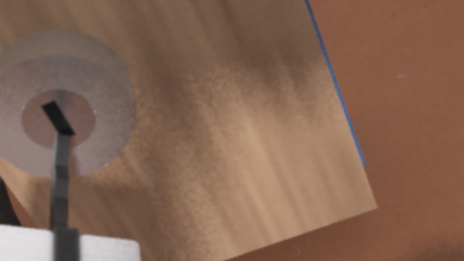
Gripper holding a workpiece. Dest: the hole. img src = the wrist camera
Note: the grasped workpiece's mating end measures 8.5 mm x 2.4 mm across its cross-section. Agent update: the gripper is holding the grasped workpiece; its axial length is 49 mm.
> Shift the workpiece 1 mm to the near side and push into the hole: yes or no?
No. Roll the workpiece 36° counterclockwise, as seen from its rear end. Then make that move, and slide it straight in.
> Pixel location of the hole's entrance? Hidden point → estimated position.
(58, 120)
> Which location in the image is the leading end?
(60, 142)
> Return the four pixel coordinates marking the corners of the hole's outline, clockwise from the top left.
(40, 105), (54, 99), (76, 134), (62, 140)
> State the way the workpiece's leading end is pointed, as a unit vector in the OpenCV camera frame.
[-0.01, -0.67, 0.74]
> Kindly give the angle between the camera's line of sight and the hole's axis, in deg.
36
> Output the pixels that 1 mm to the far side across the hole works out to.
4.2
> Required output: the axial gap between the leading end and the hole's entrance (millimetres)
6
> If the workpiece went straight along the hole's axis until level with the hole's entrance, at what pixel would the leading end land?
(60, 124)
